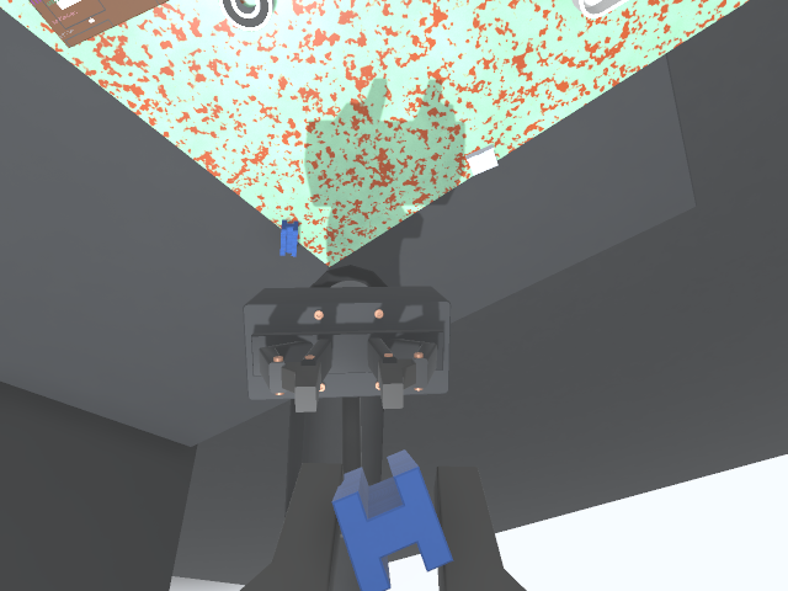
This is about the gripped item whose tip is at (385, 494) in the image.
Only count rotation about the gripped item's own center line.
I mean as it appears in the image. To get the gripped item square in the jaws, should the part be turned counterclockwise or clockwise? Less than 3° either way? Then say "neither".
Clockwise
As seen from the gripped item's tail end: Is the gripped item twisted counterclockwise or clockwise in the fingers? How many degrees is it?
Counterclockwise, 22°
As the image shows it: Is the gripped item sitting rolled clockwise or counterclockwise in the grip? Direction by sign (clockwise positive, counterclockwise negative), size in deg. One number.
-22
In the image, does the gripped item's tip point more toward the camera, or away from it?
Away
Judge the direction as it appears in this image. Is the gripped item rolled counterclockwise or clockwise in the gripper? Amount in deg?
Counterclockwise, 22°
